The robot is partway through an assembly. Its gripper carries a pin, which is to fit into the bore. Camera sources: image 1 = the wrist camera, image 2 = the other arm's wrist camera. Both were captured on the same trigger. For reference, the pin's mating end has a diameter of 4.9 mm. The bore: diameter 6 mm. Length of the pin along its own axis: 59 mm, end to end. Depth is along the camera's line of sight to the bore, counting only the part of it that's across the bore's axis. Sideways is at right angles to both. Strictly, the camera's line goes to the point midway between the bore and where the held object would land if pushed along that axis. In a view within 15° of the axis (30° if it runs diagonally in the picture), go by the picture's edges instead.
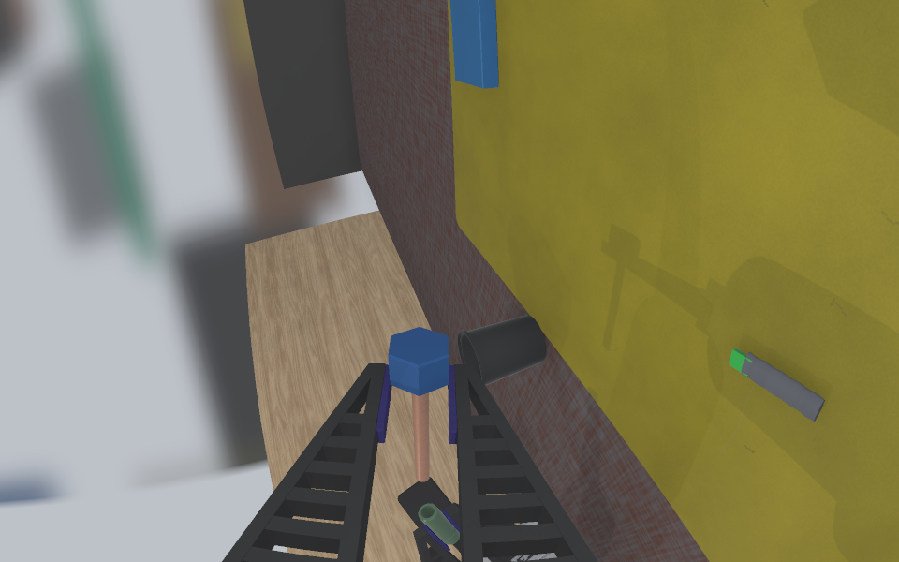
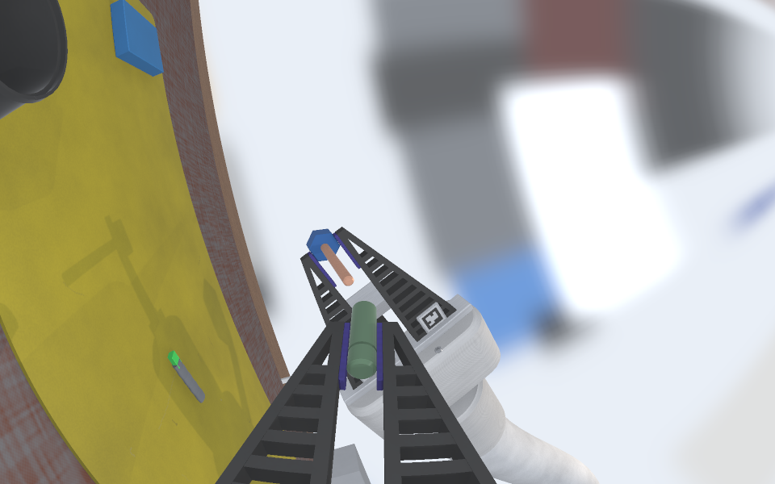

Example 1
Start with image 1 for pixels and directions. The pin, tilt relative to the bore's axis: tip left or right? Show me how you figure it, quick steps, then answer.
Tip at [422, 477]
50 mm back along its center line: [419, 370]
If it were straight, that would be at [352, 386]
The difference has a component of 60.8 px right
At about 3.61 px/mm, that's 60.8 / 3.61 = 16.8 mm
Its tail end leans asin(16.8 / 50) = 20° that way, so its tip points left
=> left
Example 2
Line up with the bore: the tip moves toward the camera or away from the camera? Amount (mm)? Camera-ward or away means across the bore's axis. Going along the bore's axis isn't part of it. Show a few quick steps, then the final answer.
Tip at [422, 477], bore at [427, 511]
Gap along the axis ≈ 29.5 mm
Pushed straight in, it lands at [451, 512]
Its miss has a component of 14.9 px toward the camera
Scale that way ≈ 2.0 px/mm
Offset = 14.9 / 2.0 = 7.4 mm
=> 7.4 mm away
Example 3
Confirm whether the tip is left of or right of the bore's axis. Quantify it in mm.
7.2 mm right
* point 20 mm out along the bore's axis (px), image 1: [407, 489]
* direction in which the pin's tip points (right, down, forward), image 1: [-0.01, 0.88, 0.47]
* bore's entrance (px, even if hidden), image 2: [364, 310]
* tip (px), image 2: [349, 281]
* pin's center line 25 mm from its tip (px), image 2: [335, 262]
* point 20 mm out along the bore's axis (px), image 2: [365, 279]
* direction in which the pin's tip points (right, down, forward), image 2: [0.35, 0.29, -0.89]
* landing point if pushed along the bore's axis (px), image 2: [343, 325]
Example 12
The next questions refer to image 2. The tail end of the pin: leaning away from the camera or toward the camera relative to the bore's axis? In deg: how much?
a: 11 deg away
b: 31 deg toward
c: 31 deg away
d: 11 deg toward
a
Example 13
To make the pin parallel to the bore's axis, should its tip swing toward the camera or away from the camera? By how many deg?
11 deg away
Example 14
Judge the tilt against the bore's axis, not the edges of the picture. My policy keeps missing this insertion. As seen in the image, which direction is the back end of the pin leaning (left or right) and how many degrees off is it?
Left, 19 degrees
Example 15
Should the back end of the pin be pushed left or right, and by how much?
Right, 19°
